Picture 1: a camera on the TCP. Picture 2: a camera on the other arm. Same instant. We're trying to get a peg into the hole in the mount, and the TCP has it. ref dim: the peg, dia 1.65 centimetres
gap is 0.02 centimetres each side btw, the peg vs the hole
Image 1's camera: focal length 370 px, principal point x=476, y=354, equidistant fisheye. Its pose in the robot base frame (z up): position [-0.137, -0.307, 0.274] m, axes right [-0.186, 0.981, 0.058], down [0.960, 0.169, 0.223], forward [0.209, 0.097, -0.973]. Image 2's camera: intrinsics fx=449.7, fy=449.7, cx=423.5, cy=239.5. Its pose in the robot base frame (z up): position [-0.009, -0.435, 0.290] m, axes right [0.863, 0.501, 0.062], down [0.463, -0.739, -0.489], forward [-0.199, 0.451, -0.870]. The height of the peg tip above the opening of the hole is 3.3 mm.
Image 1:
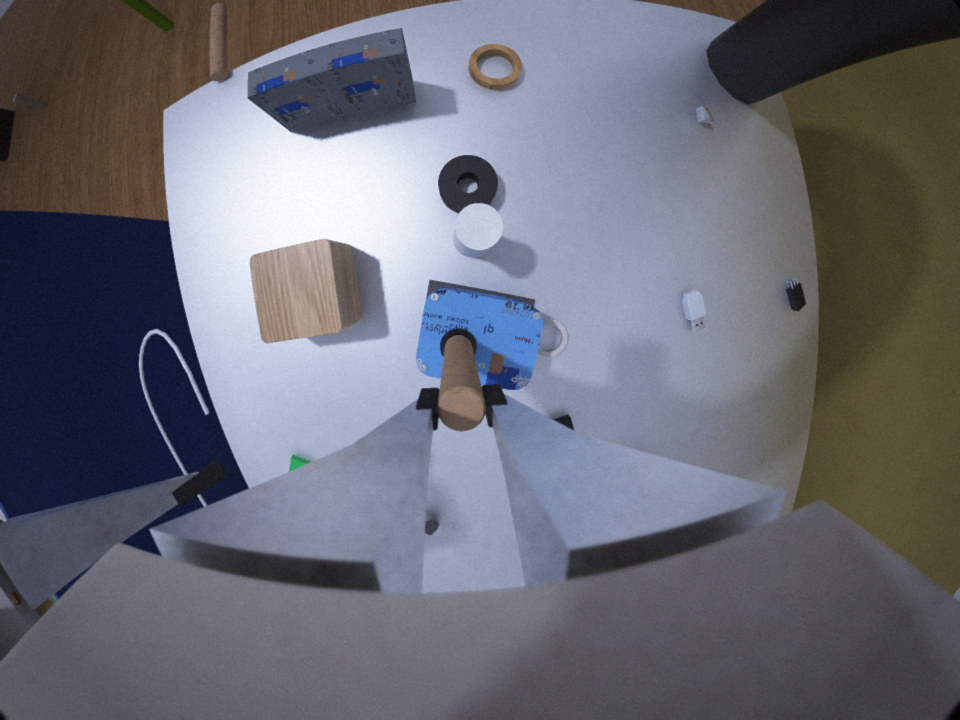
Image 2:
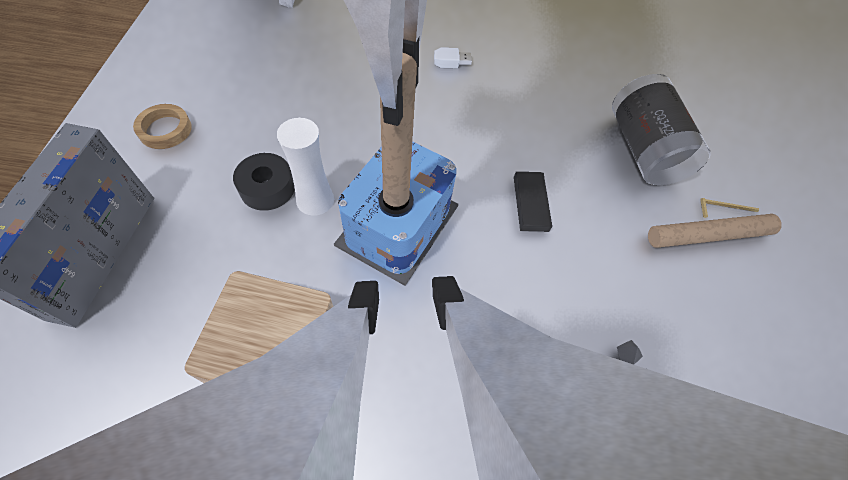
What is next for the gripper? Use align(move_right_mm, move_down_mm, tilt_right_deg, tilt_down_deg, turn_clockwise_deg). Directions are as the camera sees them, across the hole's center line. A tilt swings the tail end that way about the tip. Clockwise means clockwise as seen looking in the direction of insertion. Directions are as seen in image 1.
align(0.0, 0.0, 0, 0, 0)
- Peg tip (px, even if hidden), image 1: x=458, y=348
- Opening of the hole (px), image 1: x=458, y=347
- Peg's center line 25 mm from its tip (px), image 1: x=458, y=358
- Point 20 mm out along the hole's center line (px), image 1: x=458, y=354
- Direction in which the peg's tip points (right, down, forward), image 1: [-0.06, -0.22, 0.97]
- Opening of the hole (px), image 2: x=396, y=199
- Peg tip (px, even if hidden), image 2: x=396, y=196
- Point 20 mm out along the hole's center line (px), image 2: x=396, y=180
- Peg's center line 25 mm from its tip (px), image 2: x=396, y=171
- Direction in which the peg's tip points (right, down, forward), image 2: [-0.06, 0.49, 0.87]
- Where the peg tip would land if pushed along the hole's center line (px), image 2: x=396, y=199
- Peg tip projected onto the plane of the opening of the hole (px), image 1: x=458, y=347
